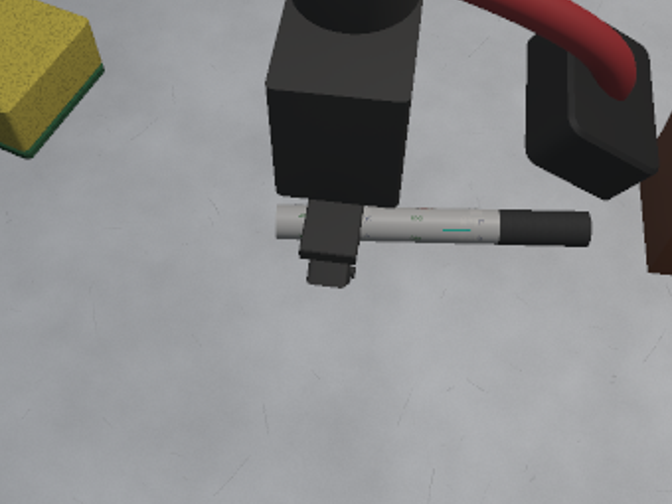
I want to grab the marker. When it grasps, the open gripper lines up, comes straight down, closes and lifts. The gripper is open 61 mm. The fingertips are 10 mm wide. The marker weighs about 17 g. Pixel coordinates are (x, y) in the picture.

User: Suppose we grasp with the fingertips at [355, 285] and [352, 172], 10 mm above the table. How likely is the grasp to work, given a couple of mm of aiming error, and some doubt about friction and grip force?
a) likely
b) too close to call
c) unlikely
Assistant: b
